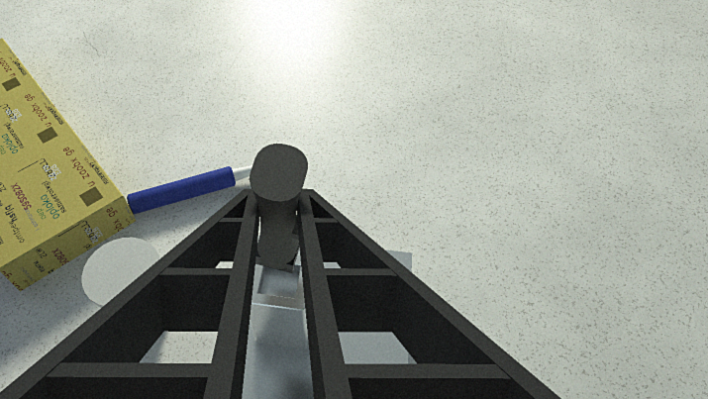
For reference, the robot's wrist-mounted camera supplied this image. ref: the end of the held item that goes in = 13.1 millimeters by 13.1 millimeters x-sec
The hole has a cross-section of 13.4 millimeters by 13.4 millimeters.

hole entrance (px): (279, 278)
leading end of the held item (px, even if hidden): (278, 251)
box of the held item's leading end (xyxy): [255, 230, 300, 273]
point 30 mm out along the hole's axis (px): (272, 233)
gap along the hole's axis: 15.0 mm
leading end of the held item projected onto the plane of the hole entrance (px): (281, 273)
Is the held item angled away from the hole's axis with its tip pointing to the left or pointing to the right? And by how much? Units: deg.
2.8 degrees left
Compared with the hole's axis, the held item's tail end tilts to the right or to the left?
right
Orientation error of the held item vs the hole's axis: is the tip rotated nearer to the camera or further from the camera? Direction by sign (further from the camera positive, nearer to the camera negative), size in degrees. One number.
11.1
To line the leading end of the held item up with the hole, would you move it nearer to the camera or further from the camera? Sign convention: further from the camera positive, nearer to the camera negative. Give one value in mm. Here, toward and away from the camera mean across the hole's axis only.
-2.1
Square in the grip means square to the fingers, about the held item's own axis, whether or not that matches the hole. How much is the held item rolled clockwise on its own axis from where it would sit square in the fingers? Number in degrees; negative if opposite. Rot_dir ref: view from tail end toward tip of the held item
14.9
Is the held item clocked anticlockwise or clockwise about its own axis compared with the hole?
clockwise
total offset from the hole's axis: 2.4 mm
